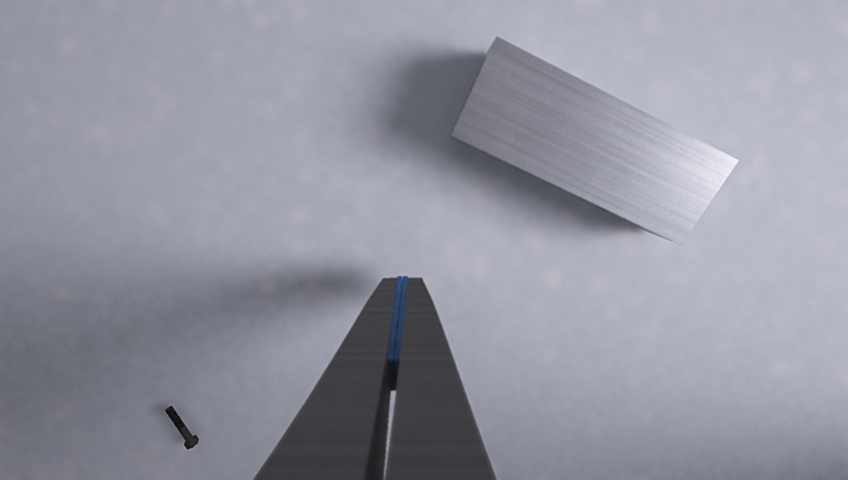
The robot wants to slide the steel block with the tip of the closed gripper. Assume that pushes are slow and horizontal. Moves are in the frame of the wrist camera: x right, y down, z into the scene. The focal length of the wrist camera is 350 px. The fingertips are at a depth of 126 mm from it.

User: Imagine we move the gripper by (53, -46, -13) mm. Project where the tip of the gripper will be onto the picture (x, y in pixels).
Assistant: (567, 151)

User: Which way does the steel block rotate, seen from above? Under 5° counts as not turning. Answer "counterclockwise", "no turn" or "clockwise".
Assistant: clockwise

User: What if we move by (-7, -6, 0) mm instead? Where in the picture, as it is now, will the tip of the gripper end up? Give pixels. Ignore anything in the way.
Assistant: (383, 271)

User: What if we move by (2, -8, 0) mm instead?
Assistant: (409, 266)
